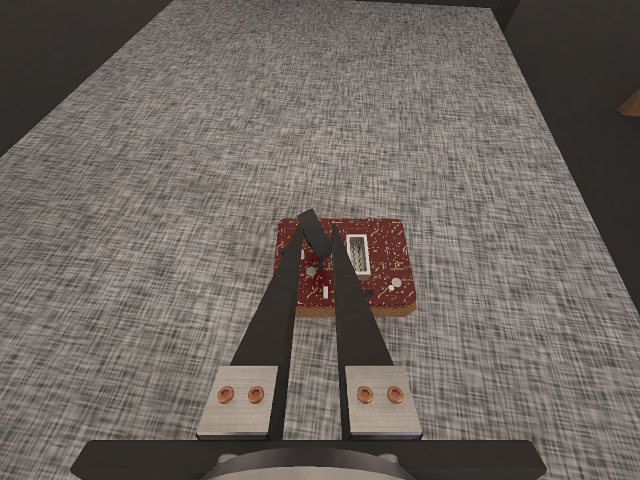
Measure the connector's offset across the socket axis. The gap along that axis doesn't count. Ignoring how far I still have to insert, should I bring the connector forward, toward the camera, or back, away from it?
I should bring it forward.
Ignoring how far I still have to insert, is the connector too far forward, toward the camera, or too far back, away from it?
It's too far back.
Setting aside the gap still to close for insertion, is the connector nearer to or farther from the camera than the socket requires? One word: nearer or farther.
farther
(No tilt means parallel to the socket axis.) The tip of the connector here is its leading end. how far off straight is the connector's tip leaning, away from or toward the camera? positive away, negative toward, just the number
+17°
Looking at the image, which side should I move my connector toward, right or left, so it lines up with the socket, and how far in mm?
Right, 31.3 mm
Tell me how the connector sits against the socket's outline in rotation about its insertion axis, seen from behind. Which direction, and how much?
Counterclockwise, 27 degrees
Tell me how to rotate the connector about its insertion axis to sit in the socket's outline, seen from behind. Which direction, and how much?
Clockwise, 27 degrees
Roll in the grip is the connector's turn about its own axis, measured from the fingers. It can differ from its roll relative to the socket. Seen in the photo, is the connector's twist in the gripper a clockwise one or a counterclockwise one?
It's a counterclockwise twist.
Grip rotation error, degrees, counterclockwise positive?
+27°
